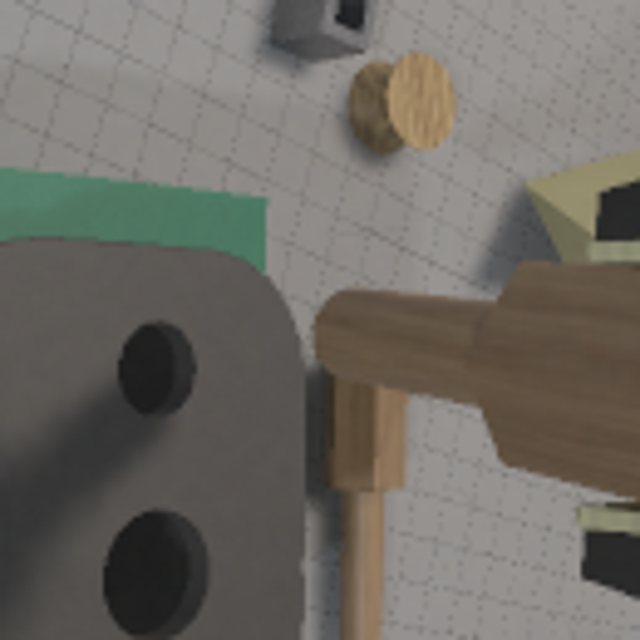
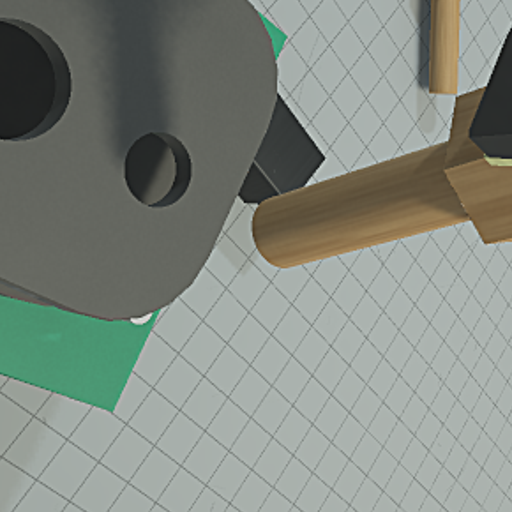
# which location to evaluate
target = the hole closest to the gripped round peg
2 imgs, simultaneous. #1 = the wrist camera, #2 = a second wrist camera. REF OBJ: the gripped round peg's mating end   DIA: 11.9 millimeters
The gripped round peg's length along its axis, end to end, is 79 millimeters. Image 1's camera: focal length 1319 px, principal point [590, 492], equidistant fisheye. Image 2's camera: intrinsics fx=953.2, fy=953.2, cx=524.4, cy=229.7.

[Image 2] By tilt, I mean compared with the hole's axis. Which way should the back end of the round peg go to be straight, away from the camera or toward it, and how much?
Toward the camera, 2 degrees.
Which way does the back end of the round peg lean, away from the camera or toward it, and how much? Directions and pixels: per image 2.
Away from the camera, 2 degrees.
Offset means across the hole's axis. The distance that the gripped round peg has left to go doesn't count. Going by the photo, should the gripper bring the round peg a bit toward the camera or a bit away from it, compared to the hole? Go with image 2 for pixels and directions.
A bit toward the camera, 1.7 mm.
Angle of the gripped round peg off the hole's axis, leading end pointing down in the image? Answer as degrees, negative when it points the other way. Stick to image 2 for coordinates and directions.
16
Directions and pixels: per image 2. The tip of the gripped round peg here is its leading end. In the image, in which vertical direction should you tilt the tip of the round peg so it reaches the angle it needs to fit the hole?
Up
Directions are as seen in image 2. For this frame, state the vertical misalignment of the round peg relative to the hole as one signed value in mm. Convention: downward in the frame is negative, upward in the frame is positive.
-8.9 mm
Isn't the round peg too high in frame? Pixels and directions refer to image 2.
No
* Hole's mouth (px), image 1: [158, 369]
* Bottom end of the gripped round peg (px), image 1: [353, 333]
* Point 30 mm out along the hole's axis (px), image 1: [295, 372]
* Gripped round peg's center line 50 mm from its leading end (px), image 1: [595, 371]
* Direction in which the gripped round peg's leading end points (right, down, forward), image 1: [-0.62, -0.17, 0.76]
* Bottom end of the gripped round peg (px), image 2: [280, 232]
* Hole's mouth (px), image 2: [159, 169]
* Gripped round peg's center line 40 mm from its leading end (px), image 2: [472, 176]
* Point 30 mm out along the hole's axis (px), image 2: [266, 177]
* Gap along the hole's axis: 32.7 mm
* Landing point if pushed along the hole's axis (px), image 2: [162, 218]
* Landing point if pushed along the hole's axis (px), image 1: [200, 335]
